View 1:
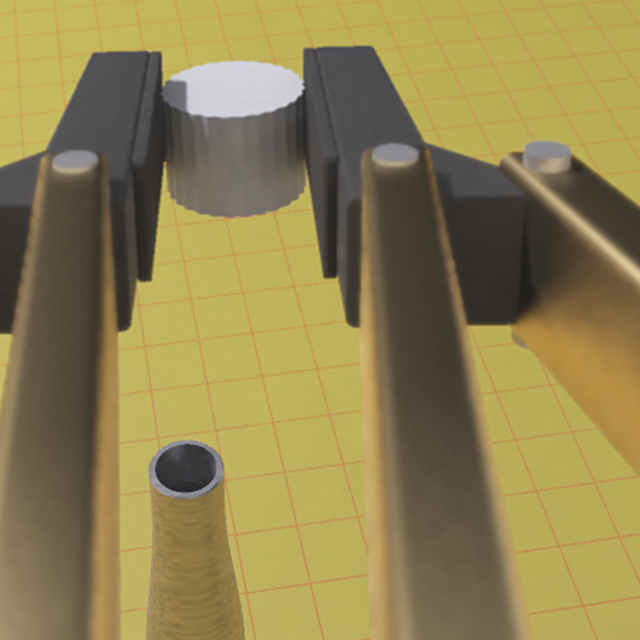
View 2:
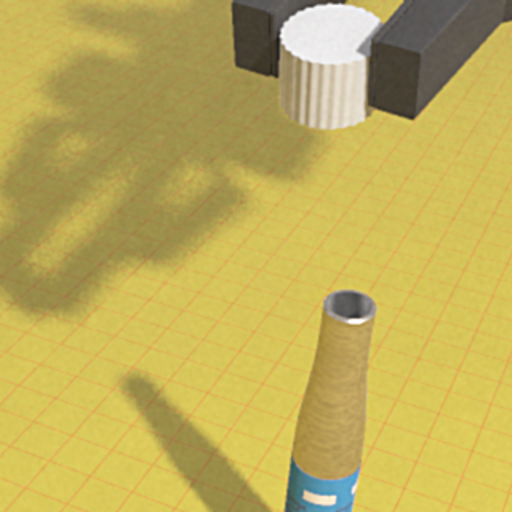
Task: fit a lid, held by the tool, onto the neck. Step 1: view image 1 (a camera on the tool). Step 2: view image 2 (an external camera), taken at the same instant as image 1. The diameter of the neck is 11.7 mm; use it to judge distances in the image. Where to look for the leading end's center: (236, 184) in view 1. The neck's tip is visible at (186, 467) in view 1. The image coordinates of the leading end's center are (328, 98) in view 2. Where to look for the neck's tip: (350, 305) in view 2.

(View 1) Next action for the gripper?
Swing the lid's back end 9 deg toward the camera, pivoting on its leading end. Shift the lid 8.9 mm left and 4.7 mm toward the camera. Then slide it straight on.
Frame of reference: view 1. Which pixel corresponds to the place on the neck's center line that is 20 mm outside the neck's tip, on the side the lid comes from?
(180, 373)
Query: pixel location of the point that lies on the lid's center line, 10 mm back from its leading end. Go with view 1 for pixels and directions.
(233, 117)
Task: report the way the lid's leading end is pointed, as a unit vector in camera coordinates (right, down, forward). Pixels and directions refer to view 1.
[0.05, 0.92, 0.39]
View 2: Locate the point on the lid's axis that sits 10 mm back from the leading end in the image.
(331, 53)
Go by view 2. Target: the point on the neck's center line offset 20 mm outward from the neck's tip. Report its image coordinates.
(361, 230)
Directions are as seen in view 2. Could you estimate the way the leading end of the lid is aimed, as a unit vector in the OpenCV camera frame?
[0.10, 0.64, 0.77]
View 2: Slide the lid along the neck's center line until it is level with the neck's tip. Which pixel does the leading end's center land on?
(304, 302)
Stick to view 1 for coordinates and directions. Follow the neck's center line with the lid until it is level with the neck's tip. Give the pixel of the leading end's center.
(242, 442)
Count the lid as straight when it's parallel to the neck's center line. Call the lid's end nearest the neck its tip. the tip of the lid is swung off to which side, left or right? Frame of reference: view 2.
right
